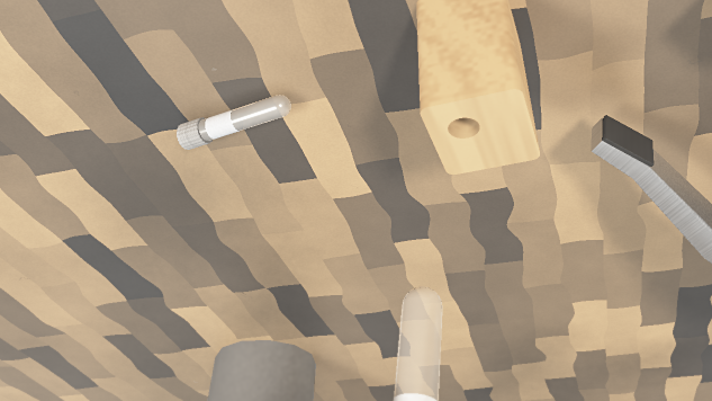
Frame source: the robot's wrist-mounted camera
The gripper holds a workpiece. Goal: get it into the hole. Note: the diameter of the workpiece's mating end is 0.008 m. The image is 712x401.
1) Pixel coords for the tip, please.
(423, 289)
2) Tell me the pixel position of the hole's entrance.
(463, 128)
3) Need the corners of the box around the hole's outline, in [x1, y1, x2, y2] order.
[447, 117, 479, 138]
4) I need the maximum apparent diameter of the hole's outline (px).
32
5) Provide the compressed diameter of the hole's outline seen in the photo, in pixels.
20
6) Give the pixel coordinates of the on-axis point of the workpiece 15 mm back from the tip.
(418, 363)
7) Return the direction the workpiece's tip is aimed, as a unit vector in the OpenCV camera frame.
[0.09, -0.71, 0.69]
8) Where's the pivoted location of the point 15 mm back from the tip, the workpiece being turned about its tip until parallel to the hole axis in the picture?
(425, 364)
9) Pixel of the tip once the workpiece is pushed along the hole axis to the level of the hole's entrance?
(417, 83)
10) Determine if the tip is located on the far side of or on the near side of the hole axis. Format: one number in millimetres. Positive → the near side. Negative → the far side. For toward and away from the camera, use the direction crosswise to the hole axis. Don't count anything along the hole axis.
19
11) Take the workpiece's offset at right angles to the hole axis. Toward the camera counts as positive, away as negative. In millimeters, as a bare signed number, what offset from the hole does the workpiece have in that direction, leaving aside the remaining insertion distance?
19
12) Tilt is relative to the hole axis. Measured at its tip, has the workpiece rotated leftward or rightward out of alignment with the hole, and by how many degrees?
Rightward, 5°
